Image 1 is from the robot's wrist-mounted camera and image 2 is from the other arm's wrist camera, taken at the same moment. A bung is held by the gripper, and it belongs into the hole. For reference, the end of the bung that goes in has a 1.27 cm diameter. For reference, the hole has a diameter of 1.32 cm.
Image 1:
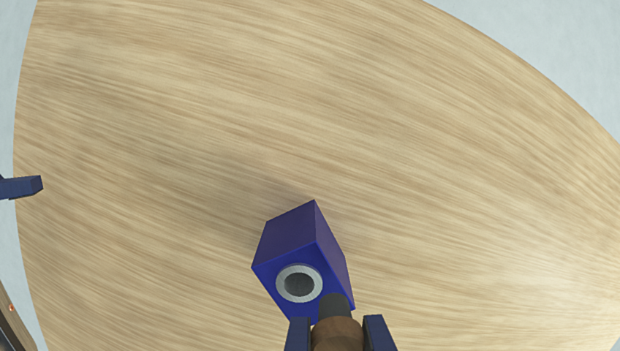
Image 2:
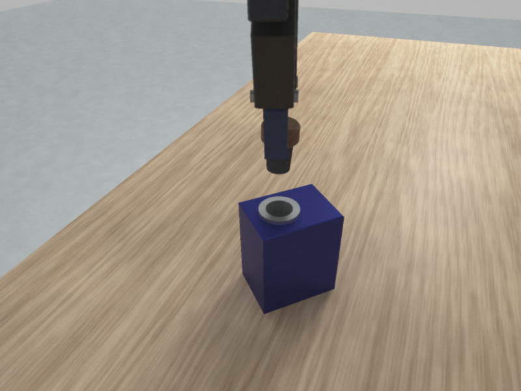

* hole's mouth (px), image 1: (299, 284)
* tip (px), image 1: (333, 303)
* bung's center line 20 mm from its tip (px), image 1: (337, 342)
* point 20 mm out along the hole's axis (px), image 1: (297, 315)
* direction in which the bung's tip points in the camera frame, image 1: [0.00, -0.29, 0.96]
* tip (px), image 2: (278, 168)
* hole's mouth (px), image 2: (279, 208)
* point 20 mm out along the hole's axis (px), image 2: (279, 172)
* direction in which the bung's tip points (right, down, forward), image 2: [-0.03, 0.82, 0.58]
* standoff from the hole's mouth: 14.2 mm
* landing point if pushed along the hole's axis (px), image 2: (277, 192)
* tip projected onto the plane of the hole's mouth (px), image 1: (331, 282)
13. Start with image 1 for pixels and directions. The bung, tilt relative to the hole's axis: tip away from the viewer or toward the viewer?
toward
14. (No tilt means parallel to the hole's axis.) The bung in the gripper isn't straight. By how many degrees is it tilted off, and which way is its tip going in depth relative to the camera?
2°, tip toward the camera
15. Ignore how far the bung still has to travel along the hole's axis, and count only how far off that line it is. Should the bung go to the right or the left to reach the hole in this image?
The left
